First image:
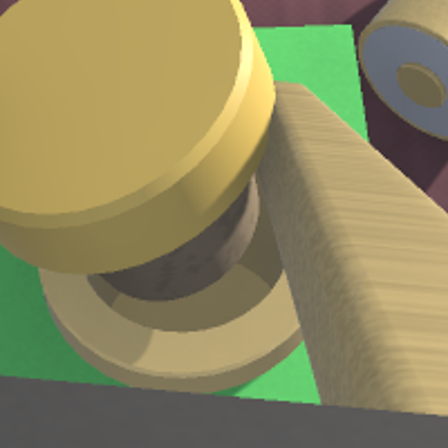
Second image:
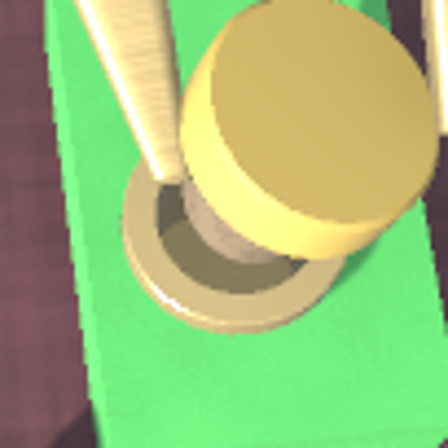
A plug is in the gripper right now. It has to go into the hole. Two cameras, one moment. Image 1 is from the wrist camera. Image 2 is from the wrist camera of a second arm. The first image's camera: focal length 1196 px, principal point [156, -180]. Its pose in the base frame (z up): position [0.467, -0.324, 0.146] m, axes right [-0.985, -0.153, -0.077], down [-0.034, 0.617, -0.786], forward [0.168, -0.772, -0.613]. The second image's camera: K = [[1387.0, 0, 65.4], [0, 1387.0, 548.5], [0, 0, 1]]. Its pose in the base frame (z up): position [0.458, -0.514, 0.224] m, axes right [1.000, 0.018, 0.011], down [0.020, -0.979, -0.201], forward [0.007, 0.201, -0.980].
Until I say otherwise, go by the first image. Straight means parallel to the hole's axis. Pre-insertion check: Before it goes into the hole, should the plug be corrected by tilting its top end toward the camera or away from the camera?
Its top end should be tilted 2° toward the camera.
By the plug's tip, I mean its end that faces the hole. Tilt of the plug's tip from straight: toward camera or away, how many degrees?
Toward, 2°
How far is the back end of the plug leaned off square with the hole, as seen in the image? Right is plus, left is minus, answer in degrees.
-15°
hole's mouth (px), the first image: [183, 230]
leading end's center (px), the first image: [173, 217]
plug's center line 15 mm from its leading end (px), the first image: [133, 147]
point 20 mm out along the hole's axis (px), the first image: [173, 133]
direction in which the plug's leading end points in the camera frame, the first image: [0.33, 0.75, 0.57]
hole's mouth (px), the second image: [238, 215]
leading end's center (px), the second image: [247, 199]
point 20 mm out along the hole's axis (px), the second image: [255, 158]
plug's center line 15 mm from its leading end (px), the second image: [285, 155]
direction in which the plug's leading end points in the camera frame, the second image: [-0.27, 0.22, 0.94]
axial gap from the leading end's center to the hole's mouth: 4.0 mm
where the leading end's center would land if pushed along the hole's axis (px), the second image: [244, 210]
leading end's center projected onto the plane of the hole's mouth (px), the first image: [175, 235]
